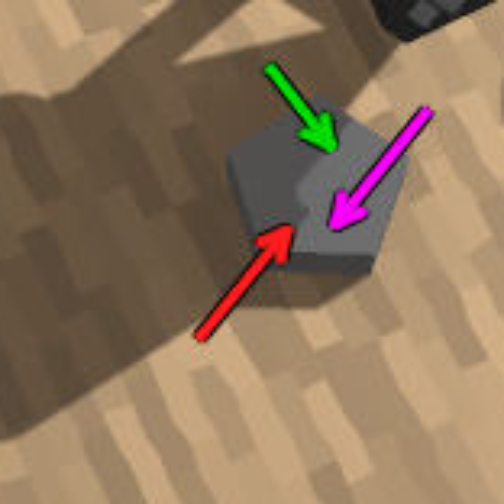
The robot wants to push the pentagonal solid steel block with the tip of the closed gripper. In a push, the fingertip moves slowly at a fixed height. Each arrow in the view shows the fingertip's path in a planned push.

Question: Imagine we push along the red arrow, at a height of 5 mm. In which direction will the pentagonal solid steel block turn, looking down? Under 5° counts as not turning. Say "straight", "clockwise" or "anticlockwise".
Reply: straight
